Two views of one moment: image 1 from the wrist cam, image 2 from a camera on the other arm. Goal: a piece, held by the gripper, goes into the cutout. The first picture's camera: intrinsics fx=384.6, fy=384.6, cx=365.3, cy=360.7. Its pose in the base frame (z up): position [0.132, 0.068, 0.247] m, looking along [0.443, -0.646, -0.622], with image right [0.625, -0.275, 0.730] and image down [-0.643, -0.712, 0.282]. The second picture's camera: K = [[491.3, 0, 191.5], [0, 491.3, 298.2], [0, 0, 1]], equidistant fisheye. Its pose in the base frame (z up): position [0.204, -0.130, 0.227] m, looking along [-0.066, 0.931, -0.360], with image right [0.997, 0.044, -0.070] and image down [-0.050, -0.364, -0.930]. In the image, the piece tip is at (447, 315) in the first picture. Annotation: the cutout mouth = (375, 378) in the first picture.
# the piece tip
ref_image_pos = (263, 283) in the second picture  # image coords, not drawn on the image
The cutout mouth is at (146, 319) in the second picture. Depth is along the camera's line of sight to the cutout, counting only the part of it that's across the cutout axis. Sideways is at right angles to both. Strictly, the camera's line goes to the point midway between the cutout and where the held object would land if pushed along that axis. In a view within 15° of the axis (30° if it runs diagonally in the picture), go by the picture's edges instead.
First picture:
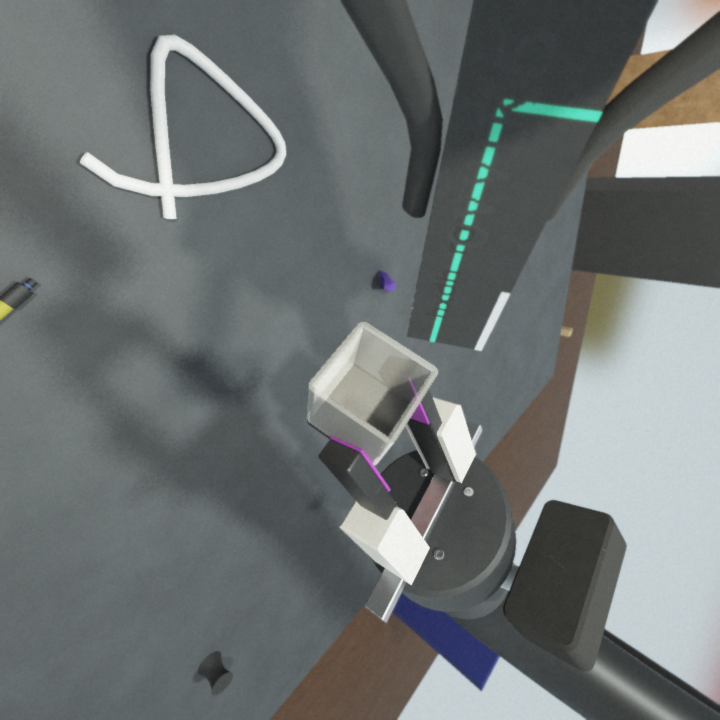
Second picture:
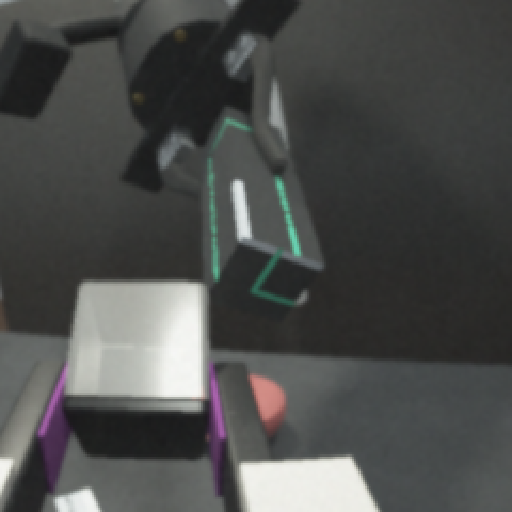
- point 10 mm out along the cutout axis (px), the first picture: (381, 363)
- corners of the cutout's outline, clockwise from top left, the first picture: (363, 326), (432, 370), (389, 436), (315, 385)
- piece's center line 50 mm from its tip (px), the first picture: (494, 169)
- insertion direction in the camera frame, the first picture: [-0.15, 0.46, 0.88]
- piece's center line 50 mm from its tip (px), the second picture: (247, 182)
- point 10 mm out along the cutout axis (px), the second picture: (148, 289)
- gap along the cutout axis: 7 mm
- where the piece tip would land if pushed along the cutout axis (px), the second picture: (265, 304)
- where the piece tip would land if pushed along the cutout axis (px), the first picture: (440, 326)
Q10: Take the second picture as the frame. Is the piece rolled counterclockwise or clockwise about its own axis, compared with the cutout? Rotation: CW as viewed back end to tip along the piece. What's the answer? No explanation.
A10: counterclockwise
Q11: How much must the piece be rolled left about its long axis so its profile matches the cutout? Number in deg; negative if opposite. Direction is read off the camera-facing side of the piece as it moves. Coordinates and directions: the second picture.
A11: +21
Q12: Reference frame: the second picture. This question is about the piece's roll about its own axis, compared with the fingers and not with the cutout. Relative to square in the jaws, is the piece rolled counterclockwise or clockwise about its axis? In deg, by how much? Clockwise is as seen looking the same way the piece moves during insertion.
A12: clockwise, 11 degrees
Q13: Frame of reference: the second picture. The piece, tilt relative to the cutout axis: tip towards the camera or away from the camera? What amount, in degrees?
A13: towards, 9 degrees
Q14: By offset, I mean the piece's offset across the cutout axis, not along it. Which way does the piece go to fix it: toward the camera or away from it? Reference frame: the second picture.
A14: Away from the camera, 6 mm.
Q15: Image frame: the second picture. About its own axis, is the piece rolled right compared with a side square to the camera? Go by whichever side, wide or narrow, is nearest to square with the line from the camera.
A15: yes
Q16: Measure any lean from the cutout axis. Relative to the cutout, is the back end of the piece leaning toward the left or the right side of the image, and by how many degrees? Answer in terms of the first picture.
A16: Toward the left side, 8 degrees
